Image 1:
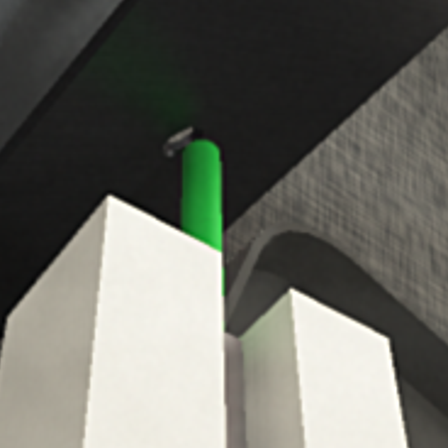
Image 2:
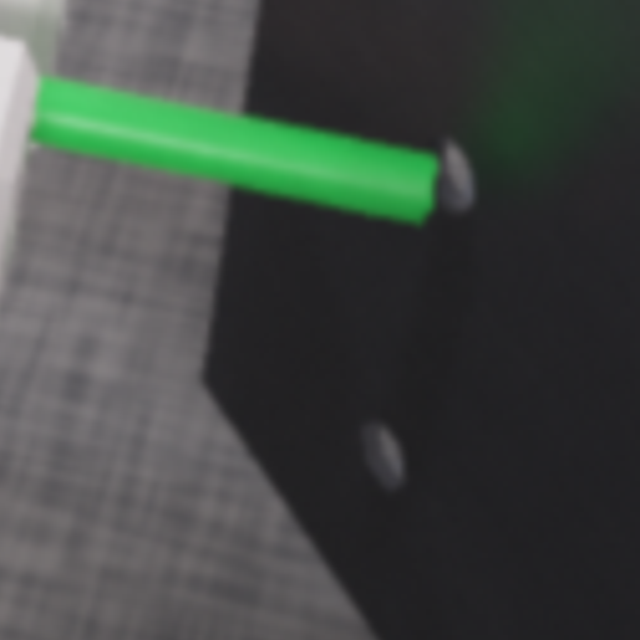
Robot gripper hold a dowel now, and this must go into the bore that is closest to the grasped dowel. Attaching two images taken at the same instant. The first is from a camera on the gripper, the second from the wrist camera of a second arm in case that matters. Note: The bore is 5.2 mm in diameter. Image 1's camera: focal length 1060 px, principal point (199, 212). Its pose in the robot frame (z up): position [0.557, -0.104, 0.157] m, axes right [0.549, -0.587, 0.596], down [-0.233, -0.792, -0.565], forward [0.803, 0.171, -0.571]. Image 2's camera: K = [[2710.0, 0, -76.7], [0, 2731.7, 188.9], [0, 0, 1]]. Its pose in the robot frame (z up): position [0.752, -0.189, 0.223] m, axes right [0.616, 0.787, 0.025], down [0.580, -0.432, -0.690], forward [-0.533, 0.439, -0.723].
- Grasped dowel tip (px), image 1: (201, 153)
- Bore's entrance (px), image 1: (183, 141)
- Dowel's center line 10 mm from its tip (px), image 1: (201, 203)
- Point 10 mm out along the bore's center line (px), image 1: (217, 204)
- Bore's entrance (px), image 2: (448, 175)
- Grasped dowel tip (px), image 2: (429, 190)
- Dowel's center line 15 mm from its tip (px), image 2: (225, 148)
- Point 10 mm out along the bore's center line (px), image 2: (330, 216)
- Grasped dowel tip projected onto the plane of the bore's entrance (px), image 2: (459, 180)
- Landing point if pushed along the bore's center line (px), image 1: (192, 138)
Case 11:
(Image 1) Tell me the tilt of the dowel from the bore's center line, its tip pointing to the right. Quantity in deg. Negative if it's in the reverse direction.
18
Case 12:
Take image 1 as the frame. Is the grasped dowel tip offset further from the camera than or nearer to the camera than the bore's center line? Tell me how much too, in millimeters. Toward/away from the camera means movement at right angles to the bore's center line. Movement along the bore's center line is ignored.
Further, 0.6 mm
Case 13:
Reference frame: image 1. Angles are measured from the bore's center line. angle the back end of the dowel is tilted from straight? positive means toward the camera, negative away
+33°
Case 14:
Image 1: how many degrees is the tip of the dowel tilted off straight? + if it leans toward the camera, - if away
-33°
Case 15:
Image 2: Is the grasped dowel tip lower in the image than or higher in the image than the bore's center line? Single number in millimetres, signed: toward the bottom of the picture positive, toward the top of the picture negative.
0.5
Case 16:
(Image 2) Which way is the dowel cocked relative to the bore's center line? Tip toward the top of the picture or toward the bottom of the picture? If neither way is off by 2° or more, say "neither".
Down
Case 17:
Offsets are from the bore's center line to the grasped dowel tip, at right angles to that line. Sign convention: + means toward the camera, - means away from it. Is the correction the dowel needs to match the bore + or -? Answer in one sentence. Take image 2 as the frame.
The correction is -.
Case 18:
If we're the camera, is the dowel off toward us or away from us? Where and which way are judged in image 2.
toward us
